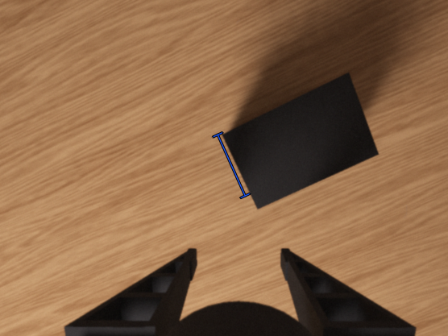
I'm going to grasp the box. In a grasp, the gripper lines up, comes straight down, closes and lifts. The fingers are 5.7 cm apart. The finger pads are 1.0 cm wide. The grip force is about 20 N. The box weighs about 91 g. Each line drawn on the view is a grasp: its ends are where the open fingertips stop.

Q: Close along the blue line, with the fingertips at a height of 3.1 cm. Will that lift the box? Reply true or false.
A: false
